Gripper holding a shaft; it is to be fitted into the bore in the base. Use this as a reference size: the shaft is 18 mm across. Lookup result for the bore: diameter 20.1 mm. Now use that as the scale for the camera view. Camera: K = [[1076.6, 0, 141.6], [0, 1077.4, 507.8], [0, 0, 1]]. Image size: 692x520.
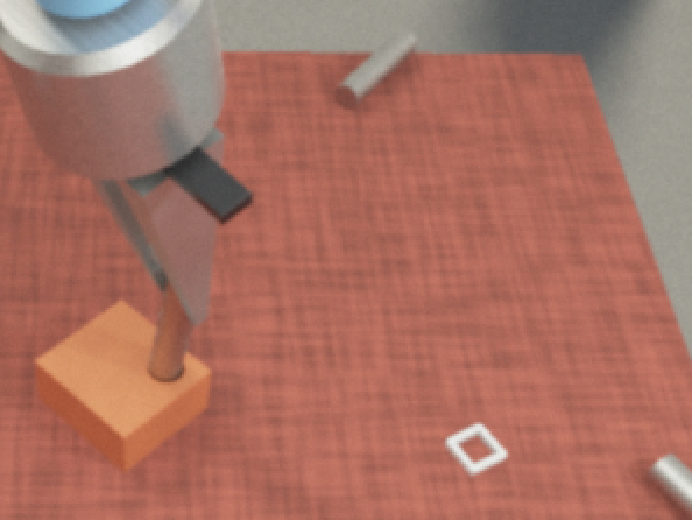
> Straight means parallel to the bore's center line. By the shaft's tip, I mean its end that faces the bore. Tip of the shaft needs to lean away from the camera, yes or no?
No
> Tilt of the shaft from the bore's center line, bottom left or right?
Left
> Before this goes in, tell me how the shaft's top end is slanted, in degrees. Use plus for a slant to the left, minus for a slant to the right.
-6.2°
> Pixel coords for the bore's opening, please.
(166, 368)
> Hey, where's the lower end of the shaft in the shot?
(165, 365)
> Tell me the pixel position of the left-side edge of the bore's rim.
(147, 366)
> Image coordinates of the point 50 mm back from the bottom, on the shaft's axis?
(179, 311)
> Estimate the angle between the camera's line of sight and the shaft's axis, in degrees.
32.9 degrees
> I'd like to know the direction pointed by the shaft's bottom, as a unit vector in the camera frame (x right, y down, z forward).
[-0.12, 0.41, 0.90]
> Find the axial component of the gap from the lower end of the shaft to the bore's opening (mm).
2.5 mm
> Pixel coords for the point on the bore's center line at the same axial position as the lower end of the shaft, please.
(166, 364)
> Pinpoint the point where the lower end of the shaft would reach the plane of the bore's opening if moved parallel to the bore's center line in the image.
(164, 368)
